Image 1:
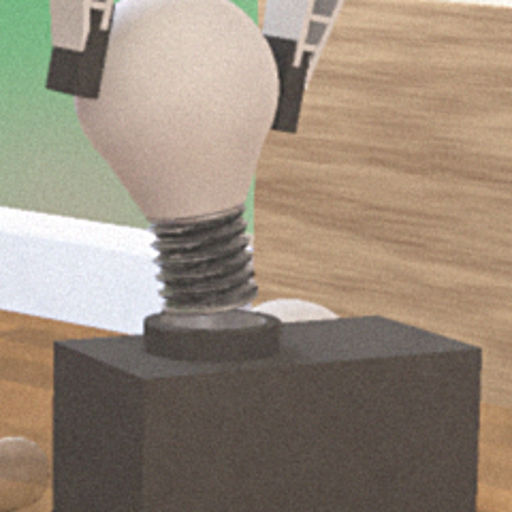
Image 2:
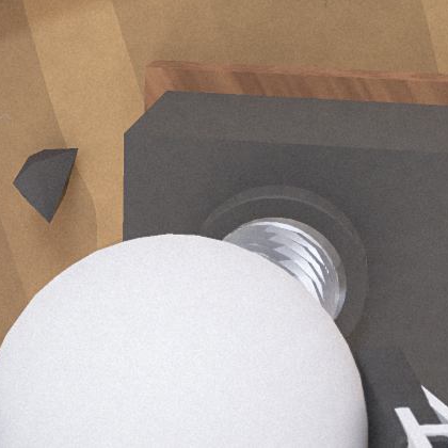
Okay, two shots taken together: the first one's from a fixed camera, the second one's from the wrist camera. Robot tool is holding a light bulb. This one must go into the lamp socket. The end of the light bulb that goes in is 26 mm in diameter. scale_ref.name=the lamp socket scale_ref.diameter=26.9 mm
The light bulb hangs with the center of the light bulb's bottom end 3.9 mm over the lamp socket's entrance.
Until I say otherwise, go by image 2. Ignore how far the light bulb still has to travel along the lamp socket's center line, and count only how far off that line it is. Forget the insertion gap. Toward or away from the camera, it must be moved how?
Away from the camera

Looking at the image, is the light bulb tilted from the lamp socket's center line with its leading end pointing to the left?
no

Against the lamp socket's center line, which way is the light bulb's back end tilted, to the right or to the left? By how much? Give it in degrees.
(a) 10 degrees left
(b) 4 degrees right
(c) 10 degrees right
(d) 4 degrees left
a
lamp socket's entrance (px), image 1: (212, 319)
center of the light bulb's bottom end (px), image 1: (210, 303)
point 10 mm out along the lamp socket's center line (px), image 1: (213, 281)
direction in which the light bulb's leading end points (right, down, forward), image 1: [0.11, 0.97, 0.23]
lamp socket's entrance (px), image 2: (276, 283)
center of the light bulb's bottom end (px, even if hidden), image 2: (274, 283)
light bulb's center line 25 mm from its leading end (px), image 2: (238, 334)
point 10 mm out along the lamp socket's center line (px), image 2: (272, 303)
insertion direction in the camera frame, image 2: [0.15, -0.24, 0.96]
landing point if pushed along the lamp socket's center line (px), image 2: (275, 276)
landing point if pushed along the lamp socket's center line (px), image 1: (209, 318)

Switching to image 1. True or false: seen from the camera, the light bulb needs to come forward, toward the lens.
True

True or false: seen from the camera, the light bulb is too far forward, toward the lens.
False
